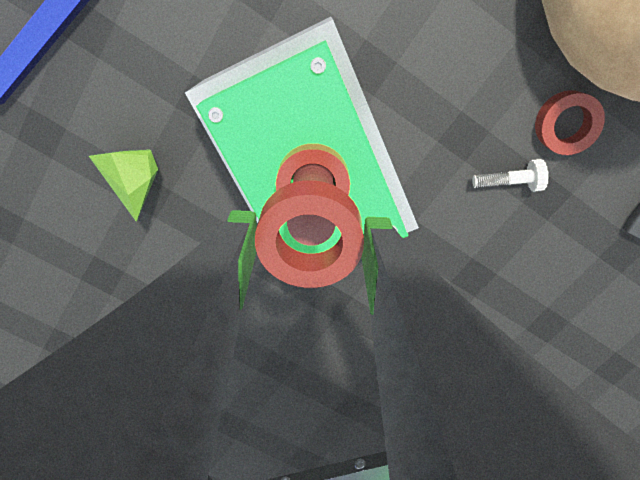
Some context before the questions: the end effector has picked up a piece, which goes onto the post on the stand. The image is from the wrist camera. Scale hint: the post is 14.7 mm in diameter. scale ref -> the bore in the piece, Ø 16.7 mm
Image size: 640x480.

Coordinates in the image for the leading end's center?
(310,226)

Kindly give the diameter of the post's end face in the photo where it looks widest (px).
49

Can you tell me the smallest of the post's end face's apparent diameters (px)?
44

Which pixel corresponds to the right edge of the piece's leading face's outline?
(361,229)

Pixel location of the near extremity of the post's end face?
(312,200)

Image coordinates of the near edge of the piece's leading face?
(312,179)

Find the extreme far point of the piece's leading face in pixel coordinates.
(308,269)

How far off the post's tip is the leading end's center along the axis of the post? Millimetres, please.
18.2 mm

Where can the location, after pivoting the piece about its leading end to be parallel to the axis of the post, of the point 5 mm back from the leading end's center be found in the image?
(310,234)

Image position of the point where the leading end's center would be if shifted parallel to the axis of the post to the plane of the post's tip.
(311,201)

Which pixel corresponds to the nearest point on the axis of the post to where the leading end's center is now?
(310,250)

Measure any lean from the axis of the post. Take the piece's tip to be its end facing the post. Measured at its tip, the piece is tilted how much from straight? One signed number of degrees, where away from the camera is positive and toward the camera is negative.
-6.2°

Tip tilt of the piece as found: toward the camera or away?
As found, the tip is tilted 6.2° toward the camera.

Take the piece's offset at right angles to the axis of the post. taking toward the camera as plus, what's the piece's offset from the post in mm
+7.1 mm

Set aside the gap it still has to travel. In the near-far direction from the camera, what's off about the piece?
It's too near the camera.

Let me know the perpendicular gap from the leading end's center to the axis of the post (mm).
7.1
